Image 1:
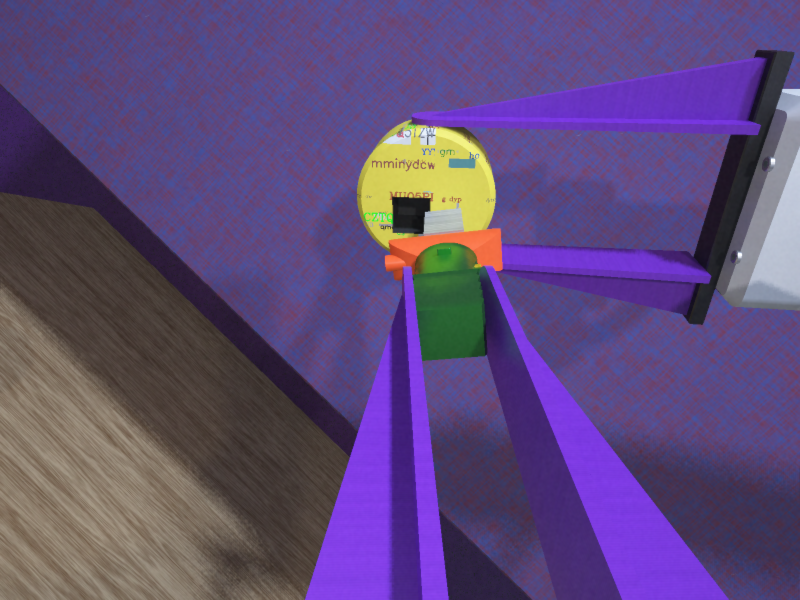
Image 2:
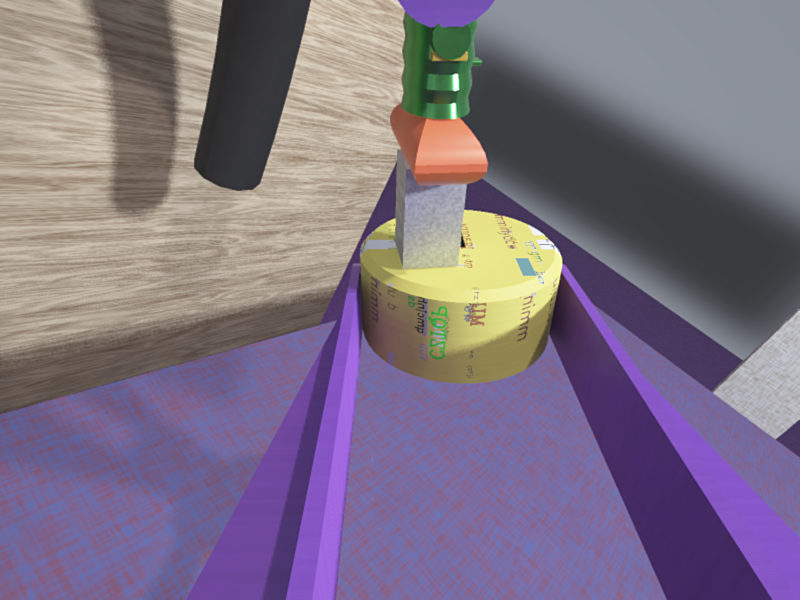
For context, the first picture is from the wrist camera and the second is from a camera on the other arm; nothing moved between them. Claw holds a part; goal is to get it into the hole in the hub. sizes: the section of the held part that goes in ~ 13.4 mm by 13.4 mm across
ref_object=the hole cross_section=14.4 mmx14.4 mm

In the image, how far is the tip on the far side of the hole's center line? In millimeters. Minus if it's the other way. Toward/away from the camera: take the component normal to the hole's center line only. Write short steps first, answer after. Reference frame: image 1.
Image 1: tip at (444, 226), hole at (411, 215)
Image 2: tip at (425, 254), hole at (435, 235)
Let g be the gap along the axis, d the offset away from image 1's camera, and s the offset to the right in image 1
s ≈ 13.2 mm
In image 1 it looks 0.8 mm out along the axis: 0.34 g + 0.93 d - 0.09 s = 0.8
In image 2 it looks -4.8 mm out along the axis: 0.91 g + 0.02 d - 0.41 s = -4.8
Solving: g = 0.6 mm, d = 1.9 mm
=> 1.9
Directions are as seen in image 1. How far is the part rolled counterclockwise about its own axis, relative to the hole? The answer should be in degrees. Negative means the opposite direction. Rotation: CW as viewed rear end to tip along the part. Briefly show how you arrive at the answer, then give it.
Across its tip, its midline runs from (427, 228) to (461, 224)
Matched to the hole, that would run from (427, 226) to (461, 226)
So it's rolled about 8° counterclockwise
=> 8
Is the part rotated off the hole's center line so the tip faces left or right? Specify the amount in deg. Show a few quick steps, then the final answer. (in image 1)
Tip at (444, 226)
50 mm back along its center line: (446, 283)
If it were straight, that would be at (439, 286)
The difference has a component of 6.3 px right
At about 3.42 px/mm, that's 6.3 / 3.42 = 1.8 mm
Its rear end leans asin(1.8 / 50) = 2° that way, so its tip points left
=> 2 deg left
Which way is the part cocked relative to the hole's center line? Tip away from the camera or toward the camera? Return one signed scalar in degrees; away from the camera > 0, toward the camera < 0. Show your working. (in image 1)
If it were straight, the part would be seen about 21° from end-on
It's seen about 19° from end-on
Its rear end leans 21 - 19 = 2° toward the camera, so its tip points away from the camera
=> 2
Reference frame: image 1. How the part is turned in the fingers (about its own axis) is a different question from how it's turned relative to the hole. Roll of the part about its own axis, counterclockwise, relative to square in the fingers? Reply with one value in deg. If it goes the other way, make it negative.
8
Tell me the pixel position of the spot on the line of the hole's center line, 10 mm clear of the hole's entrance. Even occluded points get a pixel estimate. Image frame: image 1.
(408, 225)
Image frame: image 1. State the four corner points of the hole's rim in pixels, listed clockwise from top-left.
(392, 196), (430, 197), (429, 234), (392, 232)
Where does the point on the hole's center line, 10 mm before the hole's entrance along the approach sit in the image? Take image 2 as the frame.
(437, 200)
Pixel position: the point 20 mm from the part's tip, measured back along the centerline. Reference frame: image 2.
(430, 176)
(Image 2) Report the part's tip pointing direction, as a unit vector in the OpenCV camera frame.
[-0.02, 0.84, 0.55]
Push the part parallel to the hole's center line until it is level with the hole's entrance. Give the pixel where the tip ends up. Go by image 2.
(425, 257)
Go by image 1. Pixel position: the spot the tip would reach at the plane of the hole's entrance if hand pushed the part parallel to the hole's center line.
(444, 225)
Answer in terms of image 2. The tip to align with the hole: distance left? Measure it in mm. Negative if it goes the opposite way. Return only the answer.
-2.6
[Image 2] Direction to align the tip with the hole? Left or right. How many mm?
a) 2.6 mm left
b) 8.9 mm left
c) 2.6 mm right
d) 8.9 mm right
c
